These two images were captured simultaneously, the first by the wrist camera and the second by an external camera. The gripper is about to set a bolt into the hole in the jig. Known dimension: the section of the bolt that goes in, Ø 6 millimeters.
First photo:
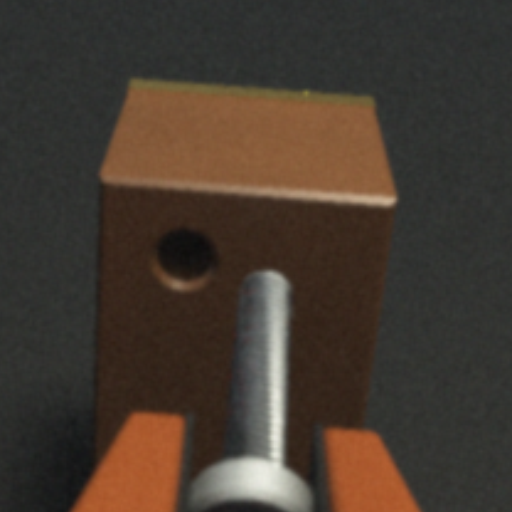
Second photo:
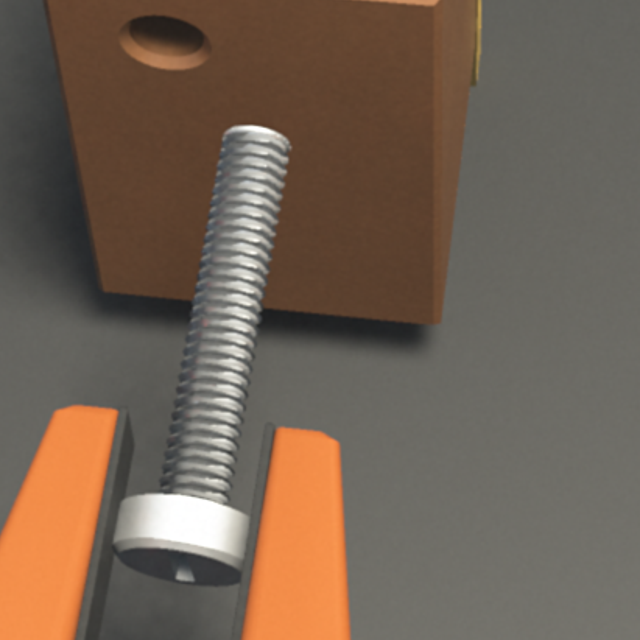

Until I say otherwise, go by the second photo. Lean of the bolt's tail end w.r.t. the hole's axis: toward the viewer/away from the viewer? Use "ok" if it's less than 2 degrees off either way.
Away
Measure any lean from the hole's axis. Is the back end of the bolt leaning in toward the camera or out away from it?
away
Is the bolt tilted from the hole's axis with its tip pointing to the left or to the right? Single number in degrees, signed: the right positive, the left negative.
0
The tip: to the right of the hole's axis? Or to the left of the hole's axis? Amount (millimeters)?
9.3 mm right
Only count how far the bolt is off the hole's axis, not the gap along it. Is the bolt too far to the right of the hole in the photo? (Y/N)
Y
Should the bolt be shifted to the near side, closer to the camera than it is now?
No
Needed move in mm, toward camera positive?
-3.1 mm
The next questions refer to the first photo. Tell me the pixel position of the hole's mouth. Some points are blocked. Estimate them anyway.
[184, 259]
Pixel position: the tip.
[266, 291]
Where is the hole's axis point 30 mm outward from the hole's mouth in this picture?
[165, 388]
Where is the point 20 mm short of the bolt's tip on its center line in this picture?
[257, 408]
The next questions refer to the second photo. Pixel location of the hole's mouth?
[165, 42]
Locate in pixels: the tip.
[257, 139]
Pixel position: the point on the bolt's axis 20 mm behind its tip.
[217, 360]
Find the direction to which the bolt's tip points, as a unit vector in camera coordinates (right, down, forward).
[0.17, -0.89, 0.41]
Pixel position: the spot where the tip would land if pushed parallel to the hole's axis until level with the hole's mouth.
[273, 42]
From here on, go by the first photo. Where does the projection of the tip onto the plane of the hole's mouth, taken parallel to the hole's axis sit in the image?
[266, 254]
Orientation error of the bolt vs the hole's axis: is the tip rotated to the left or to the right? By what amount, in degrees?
2 degrees right
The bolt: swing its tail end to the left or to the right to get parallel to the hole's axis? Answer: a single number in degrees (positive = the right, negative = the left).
2
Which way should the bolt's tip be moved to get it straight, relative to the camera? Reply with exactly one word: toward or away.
away
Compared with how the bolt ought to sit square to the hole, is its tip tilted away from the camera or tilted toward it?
Toward it
